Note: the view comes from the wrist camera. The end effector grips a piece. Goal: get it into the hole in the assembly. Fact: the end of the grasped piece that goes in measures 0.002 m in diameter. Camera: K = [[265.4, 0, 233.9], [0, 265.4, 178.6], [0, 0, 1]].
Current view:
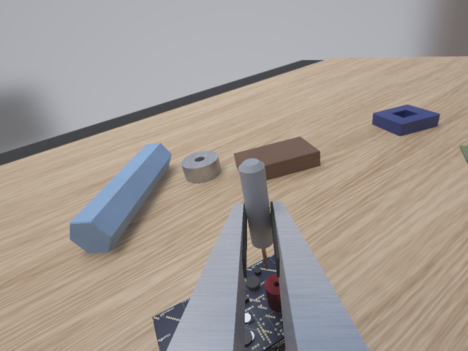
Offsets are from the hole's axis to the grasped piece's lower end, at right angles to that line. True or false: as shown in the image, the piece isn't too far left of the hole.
False
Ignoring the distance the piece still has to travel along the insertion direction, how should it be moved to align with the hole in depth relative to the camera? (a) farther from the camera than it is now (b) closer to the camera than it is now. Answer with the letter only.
b
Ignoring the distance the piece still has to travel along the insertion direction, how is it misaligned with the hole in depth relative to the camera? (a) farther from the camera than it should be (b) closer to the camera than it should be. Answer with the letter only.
a
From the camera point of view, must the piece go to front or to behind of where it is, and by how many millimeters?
To front, 7.7 mm
